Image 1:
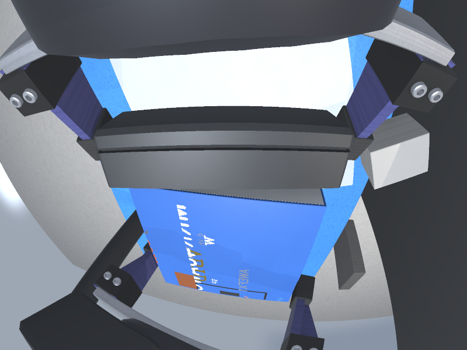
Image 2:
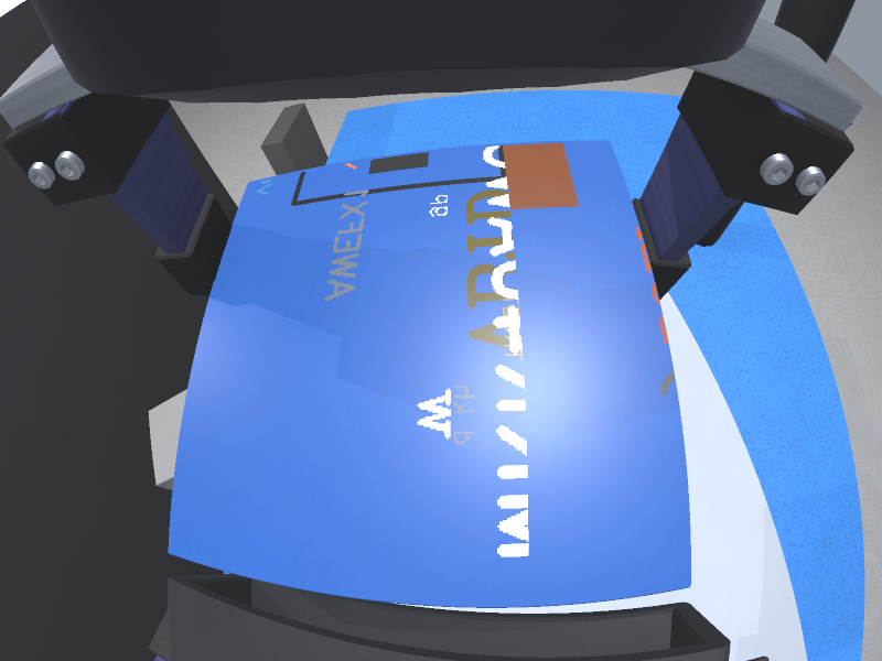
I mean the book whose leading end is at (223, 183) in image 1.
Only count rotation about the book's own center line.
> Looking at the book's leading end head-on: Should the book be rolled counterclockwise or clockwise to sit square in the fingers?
Clockwise
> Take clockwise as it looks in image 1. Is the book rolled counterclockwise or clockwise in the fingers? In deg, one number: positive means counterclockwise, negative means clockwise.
9.8
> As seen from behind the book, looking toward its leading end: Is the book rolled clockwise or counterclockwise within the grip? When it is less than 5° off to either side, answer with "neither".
Clockwise
